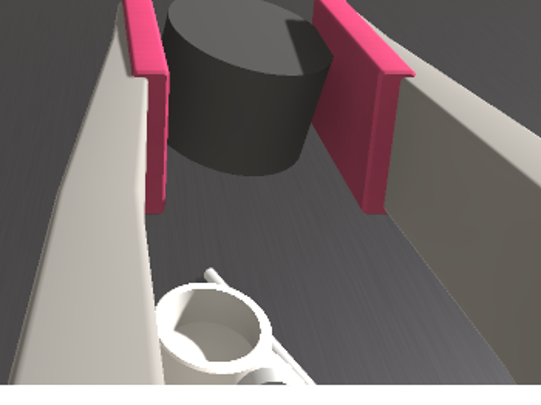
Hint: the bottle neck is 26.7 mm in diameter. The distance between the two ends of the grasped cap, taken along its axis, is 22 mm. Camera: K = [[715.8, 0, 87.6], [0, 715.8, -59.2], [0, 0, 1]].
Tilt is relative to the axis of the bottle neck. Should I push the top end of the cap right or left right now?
Left
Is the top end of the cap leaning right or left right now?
Right
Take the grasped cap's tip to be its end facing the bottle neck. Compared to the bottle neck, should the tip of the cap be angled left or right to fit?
Right.
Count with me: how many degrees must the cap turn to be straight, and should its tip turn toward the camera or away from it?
5 degrees, toward the camera.
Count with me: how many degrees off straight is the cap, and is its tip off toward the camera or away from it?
5 degrees, away from the camera.
